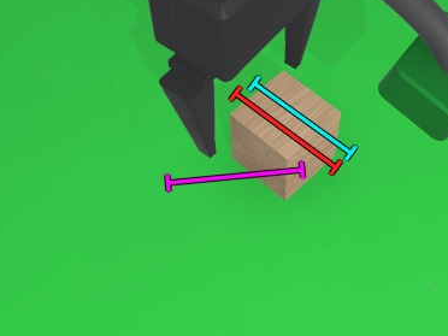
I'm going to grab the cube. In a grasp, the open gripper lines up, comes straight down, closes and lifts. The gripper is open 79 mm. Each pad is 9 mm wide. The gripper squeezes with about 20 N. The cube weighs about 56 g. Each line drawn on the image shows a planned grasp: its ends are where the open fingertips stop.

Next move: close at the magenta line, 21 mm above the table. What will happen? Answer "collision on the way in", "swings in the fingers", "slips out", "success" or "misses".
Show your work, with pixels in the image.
Open fingertips: (168, 182) and (302, 169)
Way in: a finger hits the cube at (304, 145).
Answer: collision on the way in
